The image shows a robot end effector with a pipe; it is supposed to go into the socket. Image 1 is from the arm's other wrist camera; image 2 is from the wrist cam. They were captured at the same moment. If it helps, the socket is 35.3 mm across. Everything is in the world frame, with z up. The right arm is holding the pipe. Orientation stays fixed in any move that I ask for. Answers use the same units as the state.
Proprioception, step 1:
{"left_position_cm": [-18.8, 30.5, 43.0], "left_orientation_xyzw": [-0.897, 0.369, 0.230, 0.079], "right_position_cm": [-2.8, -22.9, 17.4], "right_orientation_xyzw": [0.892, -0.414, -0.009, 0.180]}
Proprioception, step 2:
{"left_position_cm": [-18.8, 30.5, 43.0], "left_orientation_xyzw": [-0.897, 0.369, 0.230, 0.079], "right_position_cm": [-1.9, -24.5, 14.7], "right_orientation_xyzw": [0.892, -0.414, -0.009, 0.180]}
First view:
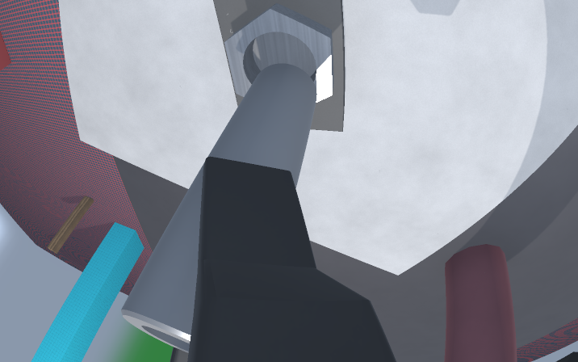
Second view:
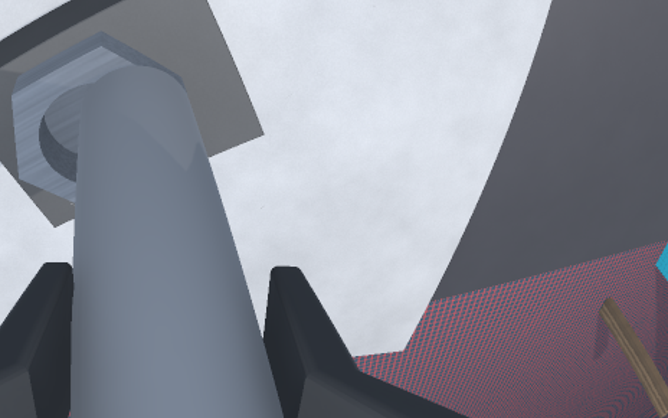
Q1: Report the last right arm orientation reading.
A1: [0.892, -0.414, -0.009, 0.180]

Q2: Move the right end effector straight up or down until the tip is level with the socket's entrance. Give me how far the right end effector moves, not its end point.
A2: [0.0, 0.0, -0.2]
